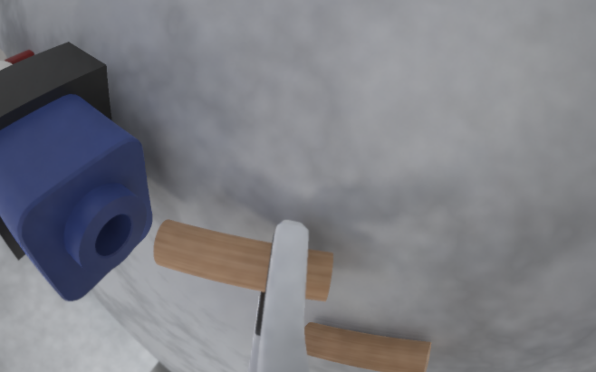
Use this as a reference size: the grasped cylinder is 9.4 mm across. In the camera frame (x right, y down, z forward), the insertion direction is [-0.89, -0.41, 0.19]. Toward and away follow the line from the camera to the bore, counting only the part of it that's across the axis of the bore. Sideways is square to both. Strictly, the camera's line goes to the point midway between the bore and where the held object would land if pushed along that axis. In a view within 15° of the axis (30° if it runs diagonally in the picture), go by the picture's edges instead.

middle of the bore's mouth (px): (114, 236)
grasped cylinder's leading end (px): (164, 242)
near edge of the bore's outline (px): (103, 227)
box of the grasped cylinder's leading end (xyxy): [153, 219, 174, 265]
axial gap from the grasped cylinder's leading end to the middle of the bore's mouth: 0.70 cm
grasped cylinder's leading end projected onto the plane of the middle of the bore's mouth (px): (139, 223)
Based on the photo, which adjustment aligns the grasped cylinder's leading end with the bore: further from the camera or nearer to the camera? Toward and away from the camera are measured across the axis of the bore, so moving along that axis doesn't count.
nearer
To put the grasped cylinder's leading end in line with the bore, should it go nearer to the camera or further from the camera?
nearer
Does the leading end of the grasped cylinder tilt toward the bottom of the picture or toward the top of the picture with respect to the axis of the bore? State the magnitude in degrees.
19 degrees down
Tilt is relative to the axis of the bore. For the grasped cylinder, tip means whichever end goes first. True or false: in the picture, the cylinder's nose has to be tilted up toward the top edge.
True
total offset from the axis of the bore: 0.68 cm
